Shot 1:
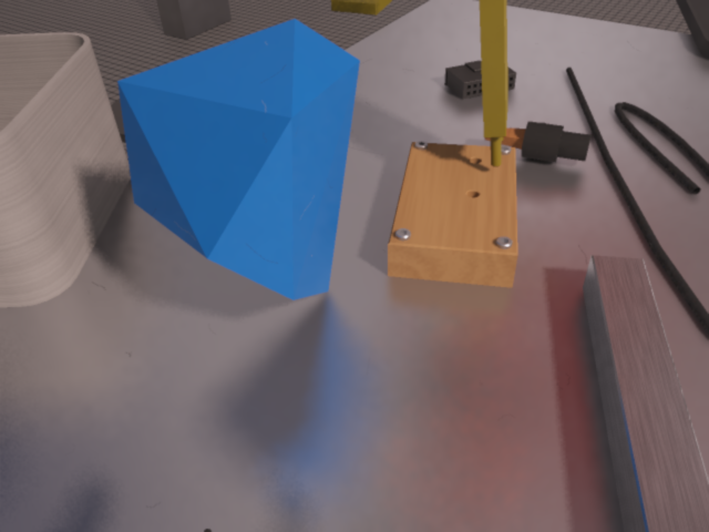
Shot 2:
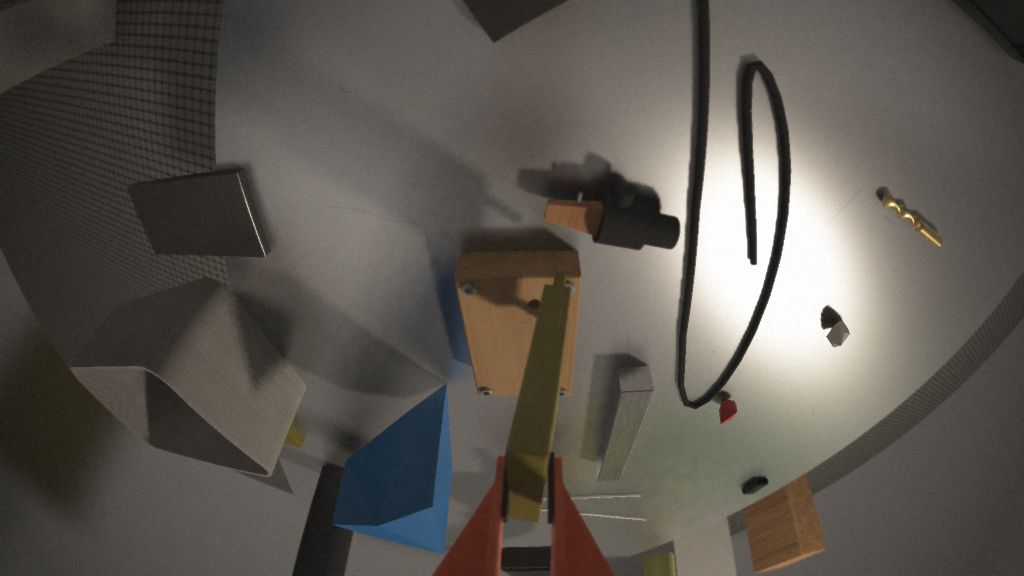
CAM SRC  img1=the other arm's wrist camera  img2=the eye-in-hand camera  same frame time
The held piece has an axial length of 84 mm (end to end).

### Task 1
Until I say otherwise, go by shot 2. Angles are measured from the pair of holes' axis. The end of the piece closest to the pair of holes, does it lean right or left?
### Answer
It leans right.
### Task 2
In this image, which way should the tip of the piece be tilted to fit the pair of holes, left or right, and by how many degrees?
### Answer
Left, 7 degrees
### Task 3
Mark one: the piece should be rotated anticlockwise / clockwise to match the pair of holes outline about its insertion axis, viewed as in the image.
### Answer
anticlockwise
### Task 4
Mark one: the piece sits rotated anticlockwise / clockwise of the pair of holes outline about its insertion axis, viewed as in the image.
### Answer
clockwise
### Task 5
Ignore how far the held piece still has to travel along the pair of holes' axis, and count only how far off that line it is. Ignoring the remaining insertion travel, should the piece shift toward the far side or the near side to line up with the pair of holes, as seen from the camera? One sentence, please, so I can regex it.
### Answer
It should shift toward the far side.
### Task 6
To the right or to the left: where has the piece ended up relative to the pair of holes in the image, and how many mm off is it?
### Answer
To the right, 10.2 mm
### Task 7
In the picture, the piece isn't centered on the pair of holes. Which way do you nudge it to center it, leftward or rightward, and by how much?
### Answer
Leftward, 10.2 mm
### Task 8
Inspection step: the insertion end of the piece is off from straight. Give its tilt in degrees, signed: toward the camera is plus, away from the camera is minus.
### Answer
-7°
